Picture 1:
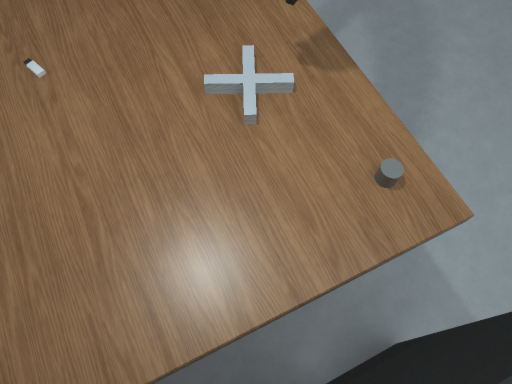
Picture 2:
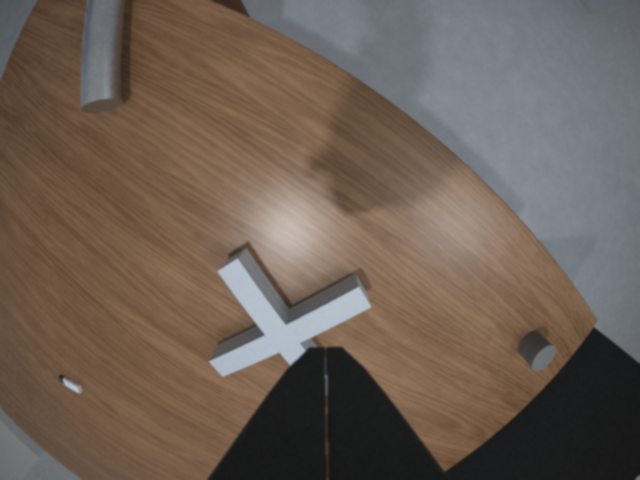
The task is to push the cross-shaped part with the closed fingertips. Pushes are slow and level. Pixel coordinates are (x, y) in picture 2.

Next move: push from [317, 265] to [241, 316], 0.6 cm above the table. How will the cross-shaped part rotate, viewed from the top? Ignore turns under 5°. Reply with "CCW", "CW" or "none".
CCW
